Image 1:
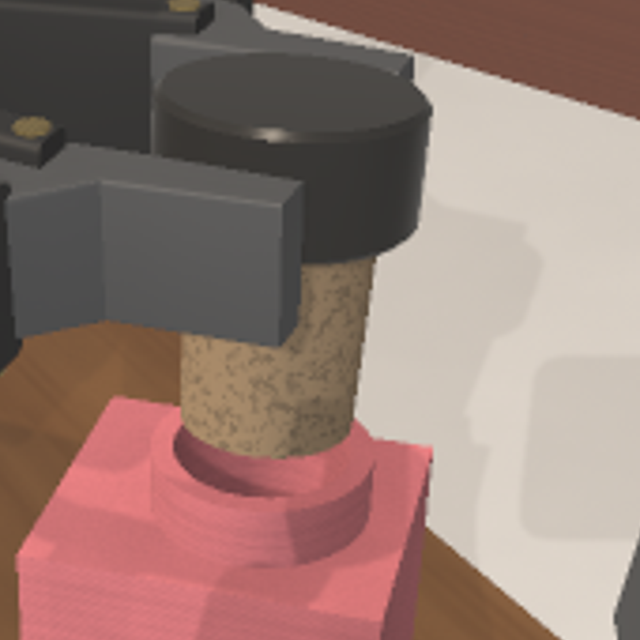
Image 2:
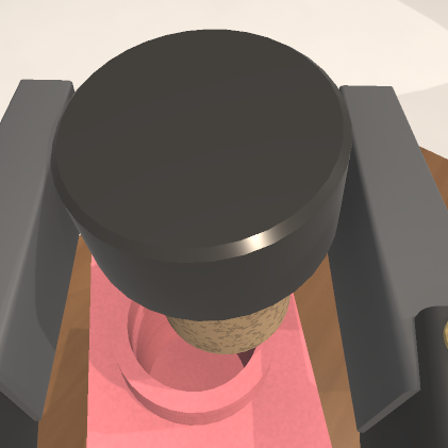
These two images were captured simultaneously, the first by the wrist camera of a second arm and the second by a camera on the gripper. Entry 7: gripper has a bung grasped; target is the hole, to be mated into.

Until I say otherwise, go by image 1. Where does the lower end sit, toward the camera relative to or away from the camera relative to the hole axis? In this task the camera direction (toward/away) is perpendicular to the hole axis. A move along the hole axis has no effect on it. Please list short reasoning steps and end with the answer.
Image 1: lower end at [266, 416], hole at [262, 446]
Image 2: lower end at [224, 286], hole at [193, 318]
Let g be the gap along the axis, d the offset away from image 1's camera, and s the offset to the right in image 1
s ≈ 0.4 mm
In image 1 it looks 4.2 mm out along the axis: 0.84 g + 0.55 d = 4.2
In image 2 it looks 6.1 mm across the axis (right is positive): -0.97 d - 0.25 s = 6.1
Solving: g = 9.2 mm, d = -6.4 mm
=> Toward
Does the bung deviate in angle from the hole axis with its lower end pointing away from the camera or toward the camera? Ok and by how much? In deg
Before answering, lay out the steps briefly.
Lower end at [266, 416]
30 mm back along its center line: [282, 212]
If it were straight, that would be at [275, 220]
The difference has a component of 8.8 px away from the camera
At about 3.38 px/mm, that's 8.8 / 3.38 = 2.6 mm
Its upper end leans asin(2.6 / 30) = 5° that way, so its lower end points toward the camera
=> 5° toward
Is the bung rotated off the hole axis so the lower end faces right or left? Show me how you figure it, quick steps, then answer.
Lower end at [266, 416]
30 mm back along its center line: [282, 212]
If it were straight, that would be at [275, 220]
The difference has a component of 7.3 px right
At about 7.74 px/mm, that's 7.3 / 7.74 = 0.9 mm
Its upper end leans asin(0.9 / 30) = 2° that way, so its lower end points left
=> Left
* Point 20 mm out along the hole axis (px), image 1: [267, 325]
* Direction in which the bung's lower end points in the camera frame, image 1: [-0.04, 0.88, 0.48]
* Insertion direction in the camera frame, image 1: [0.00, 0.83, 0.55]
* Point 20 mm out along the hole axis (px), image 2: [190, 273]
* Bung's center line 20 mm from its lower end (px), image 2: [215, 232]
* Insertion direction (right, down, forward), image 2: [0.03, 0.67, 0.74]
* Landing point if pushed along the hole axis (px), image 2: [223, 306]
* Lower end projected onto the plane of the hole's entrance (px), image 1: [263, 471]
